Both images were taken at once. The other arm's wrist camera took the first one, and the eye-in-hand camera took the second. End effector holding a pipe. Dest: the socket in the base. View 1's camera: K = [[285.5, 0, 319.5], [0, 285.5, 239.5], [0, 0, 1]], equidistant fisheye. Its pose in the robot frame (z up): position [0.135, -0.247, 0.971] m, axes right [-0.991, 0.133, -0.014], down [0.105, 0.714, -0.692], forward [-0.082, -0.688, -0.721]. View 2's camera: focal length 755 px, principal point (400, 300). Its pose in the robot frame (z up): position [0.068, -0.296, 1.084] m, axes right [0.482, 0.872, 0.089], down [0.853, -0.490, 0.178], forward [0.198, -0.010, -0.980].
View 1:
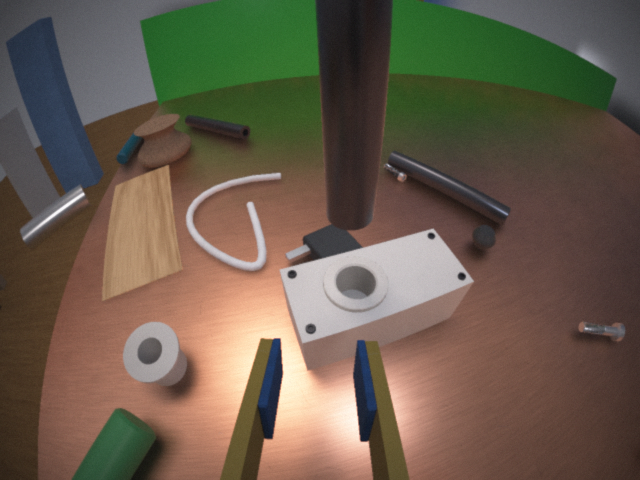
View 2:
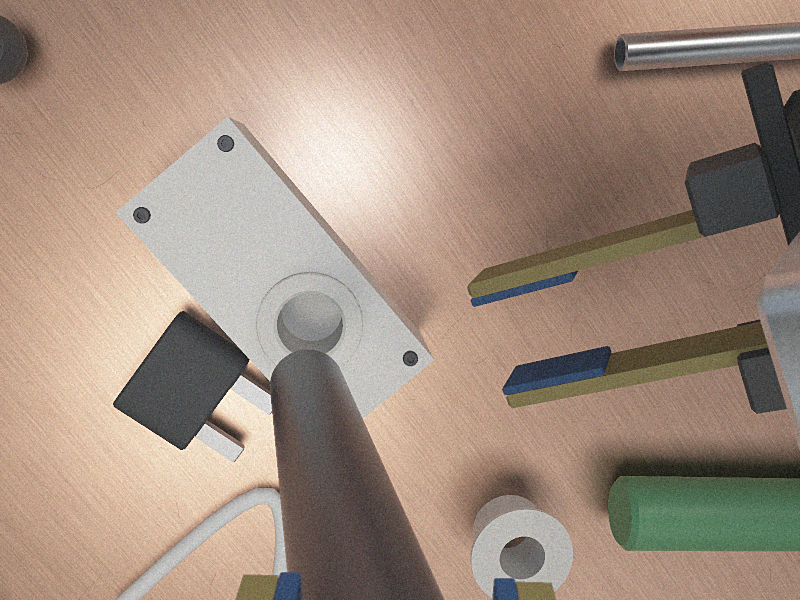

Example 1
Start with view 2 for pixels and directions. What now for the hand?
Swing the pipe's rear end 6° left, pivoting on its tip. Shift the pipe 6.0 mm toward the top of the picture. Then slide it straight in.
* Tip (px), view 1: (350, 212)
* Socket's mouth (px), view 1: (356, 280)
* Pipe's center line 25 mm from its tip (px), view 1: (352, 159)
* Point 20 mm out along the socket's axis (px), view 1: (359, 254)
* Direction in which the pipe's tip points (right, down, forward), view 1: [0.05, 0.62, 0.79]
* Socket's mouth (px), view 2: (309, 326)
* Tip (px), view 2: (307, 385)
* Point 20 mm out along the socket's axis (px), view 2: (307, 341)
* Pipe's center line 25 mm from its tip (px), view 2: (315, 416)
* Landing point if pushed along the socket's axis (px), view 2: (311, 345)
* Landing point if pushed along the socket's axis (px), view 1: (344, 277)
